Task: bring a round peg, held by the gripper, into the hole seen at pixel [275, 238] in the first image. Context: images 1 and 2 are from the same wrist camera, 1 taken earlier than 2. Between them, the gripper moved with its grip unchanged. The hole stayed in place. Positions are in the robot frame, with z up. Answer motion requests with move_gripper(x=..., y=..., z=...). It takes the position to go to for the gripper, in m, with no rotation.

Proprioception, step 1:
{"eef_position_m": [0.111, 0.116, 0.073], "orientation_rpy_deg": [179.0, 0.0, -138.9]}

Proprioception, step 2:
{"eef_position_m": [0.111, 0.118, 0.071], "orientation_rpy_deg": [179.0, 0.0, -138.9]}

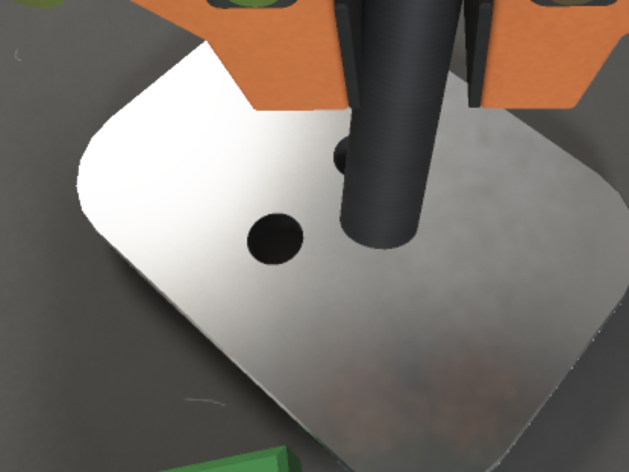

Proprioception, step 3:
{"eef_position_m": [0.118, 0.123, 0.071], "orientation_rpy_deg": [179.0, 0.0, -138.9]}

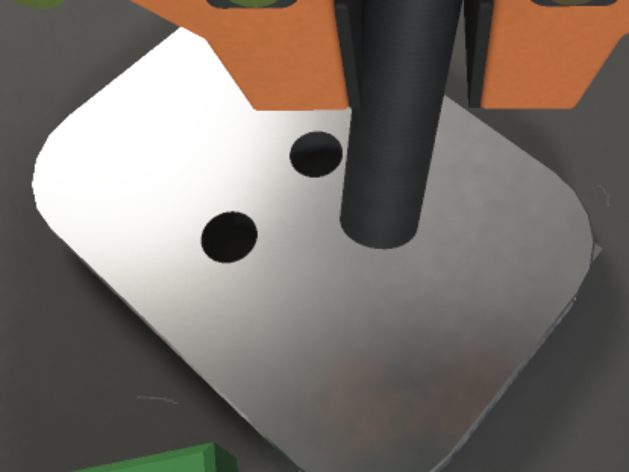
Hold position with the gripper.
move_gripper(x=0.118, y=0.123, z=0.071)
